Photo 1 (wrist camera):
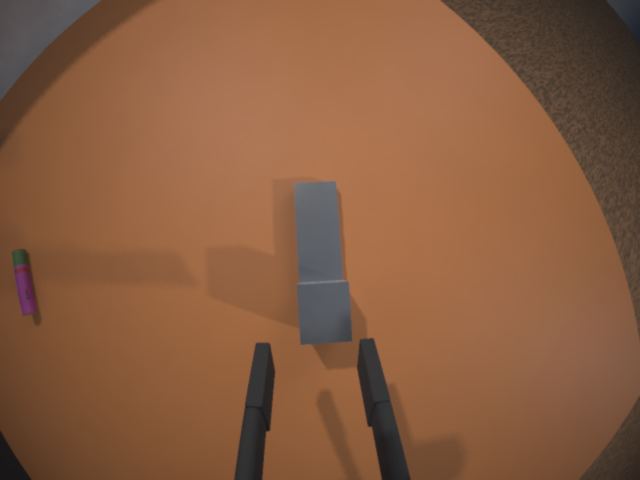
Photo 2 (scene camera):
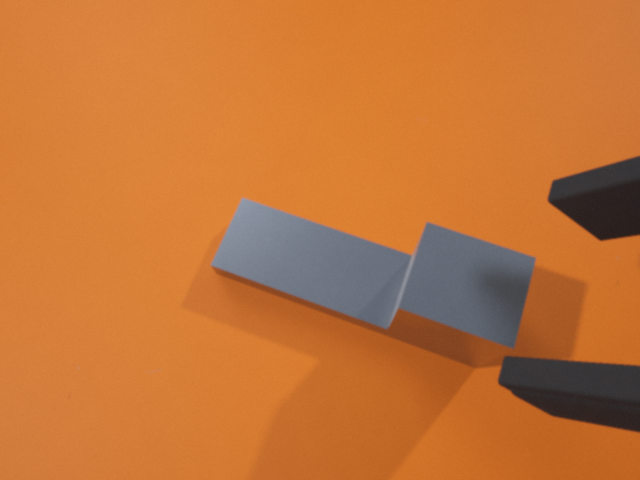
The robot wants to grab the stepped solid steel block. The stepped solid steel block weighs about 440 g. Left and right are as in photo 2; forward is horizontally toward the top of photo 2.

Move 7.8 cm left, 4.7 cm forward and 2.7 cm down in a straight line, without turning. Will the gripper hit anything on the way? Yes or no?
No
